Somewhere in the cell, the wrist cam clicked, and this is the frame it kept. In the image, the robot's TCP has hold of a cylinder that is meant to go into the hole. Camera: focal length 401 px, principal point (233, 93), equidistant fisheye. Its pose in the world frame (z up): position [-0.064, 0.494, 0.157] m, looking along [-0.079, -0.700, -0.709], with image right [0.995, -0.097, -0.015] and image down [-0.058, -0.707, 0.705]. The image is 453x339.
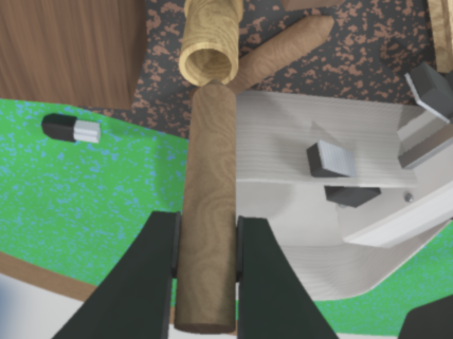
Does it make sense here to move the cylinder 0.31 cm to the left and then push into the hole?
Yes. It's already straight, so go ahead.
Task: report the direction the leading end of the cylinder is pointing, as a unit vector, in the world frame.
[-0.01, 0.00, -1.00]
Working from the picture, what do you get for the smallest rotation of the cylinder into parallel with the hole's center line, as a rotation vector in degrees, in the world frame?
[0, -1, 0]
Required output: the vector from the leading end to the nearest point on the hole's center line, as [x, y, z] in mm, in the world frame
[-3.1, 0.4, 0.0]
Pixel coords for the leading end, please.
(215, 82)
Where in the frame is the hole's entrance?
(208, 66)
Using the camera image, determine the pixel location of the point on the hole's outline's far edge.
(206, 83)
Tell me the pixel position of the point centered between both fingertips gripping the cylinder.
(209, 221)
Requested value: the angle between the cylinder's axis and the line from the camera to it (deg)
43
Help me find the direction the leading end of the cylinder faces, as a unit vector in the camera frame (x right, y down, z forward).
[0.00, -0.71, 0.71]
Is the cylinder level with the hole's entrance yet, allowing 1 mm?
No
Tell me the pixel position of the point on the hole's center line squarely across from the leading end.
(206, 82)
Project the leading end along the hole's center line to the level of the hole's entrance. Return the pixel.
(216, 66)
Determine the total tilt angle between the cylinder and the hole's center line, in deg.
1
